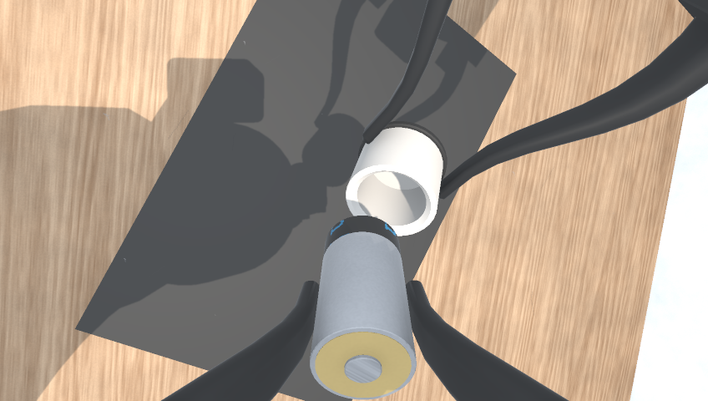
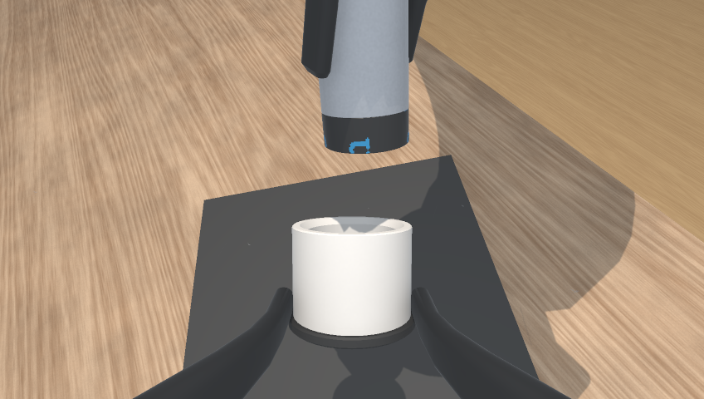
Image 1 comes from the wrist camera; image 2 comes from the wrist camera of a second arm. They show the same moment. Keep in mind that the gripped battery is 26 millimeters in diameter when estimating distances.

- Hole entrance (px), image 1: (390, 203)
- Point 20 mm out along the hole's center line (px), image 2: (351, 158)
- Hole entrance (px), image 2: (351, 224)
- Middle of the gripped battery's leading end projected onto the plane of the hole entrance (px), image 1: (376, 201)
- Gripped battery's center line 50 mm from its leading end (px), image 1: (363, 366)

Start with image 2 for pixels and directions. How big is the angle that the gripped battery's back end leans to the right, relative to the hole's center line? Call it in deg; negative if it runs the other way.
-3
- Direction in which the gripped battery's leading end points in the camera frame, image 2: [0.06, 0.92, 0.39]
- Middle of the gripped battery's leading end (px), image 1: (362, 246)
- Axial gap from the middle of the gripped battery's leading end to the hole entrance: 25 mm

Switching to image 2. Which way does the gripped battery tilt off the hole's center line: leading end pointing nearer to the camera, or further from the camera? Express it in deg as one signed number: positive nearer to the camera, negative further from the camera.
-18

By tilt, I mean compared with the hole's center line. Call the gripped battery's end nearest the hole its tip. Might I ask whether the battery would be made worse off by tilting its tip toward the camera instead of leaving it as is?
No

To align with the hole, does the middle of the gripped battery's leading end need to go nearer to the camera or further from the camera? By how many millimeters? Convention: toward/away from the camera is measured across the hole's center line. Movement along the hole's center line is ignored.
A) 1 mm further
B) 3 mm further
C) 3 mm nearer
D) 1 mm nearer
C

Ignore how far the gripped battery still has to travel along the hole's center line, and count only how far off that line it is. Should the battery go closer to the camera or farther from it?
Closer
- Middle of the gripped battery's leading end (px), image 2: (366, 142)
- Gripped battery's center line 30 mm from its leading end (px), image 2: (361, 37)
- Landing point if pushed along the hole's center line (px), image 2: (366, 222)
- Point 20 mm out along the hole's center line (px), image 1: (380, 239)

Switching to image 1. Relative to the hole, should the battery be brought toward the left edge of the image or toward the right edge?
It should be brought toward the right edge.

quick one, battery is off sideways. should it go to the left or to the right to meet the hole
to the right
